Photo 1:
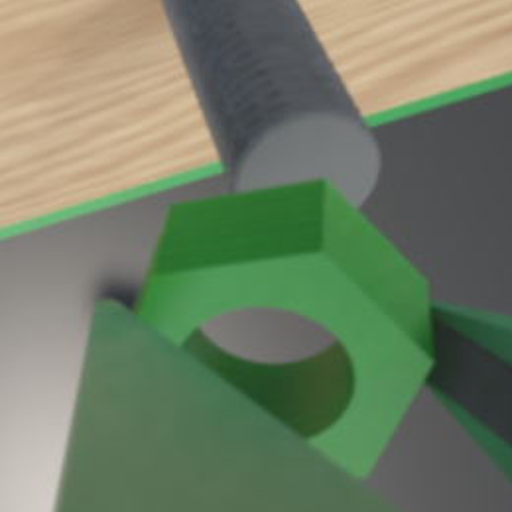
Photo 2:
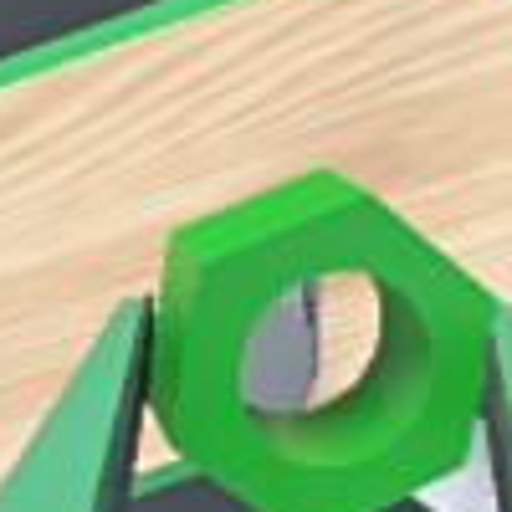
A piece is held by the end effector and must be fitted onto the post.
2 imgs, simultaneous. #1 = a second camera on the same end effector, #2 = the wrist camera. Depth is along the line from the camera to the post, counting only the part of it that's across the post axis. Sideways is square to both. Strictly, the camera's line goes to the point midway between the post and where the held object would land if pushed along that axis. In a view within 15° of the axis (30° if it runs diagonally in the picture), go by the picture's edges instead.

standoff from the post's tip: 15 mm
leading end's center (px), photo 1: (270, 298)
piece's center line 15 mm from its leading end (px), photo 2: (333, 365)
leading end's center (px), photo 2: (294, 325)
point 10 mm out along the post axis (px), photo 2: (236, 383)
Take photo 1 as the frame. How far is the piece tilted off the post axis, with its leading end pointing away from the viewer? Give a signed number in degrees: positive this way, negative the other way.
10.9
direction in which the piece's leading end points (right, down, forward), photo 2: [-0.30, -0.19, 0.94]
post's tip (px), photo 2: (241, 362)
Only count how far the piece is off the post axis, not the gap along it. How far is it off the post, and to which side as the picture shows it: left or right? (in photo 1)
10 mm to the left
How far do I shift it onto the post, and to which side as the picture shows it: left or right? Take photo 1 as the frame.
10 mm to the right
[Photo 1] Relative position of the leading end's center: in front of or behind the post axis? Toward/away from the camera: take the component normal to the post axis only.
behind
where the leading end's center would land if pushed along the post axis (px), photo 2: (296, 297)
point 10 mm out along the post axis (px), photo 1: (327, 220)
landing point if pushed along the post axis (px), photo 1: (244, 229)
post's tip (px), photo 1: (307, 177)
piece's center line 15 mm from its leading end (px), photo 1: (263, 369)
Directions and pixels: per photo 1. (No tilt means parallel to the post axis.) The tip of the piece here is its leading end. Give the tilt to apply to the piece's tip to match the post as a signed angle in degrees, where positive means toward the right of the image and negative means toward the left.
-12.9°
